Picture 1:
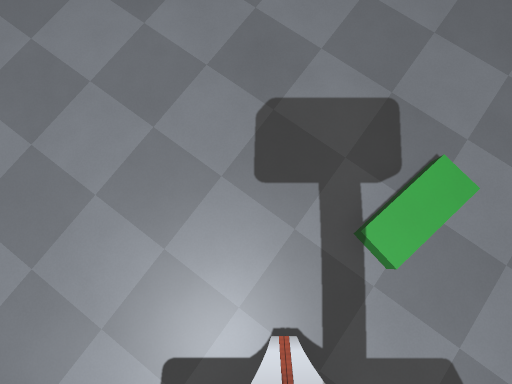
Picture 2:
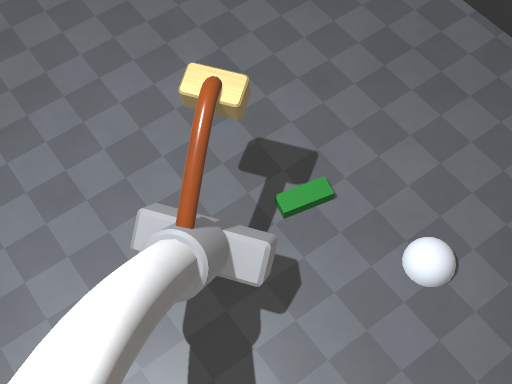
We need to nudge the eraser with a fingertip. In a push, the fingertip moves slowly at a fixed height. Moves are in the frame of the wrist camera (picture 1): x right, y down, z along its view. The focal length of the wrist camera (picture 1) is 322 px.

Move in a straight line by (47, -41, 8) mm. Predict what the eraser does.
It slides along with almost no turn.

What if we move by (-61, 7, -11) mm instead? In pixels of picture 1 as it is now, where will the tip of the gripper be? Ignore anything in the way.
(126, 370)

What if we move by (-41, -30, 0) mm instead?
(185, 268)
